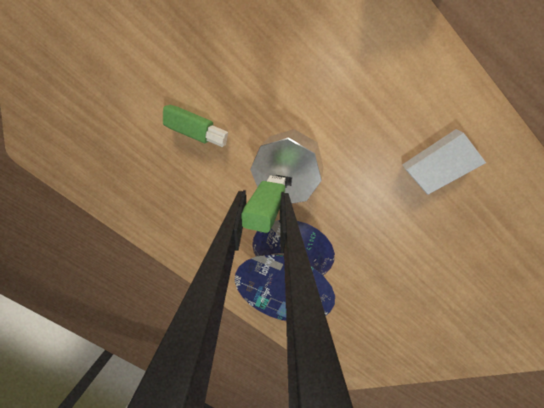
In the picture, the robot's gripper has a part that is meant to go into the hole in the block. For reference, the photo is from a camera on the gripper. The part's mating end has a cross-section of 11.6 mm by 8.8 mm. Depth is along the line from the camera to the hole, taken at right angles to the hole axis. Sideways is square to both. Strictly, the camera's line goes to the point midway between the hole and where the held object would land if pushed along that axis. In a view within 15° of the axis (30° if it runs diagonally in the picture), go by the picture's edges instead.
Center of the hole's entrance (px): (283, 180)
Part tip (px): (277, 180)
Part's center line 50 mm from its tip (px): (257, 218)
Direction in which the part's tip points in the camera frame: [0.25, -0.53, 0.81]
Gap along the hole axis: 2.1 mm
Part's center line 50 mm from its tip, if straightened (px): (257, 218)
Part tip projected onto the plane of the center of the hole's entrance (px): (278, 179)
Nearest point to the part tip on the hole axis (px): (283, 181)
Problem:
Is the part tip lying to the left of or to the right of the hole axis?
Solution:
Left
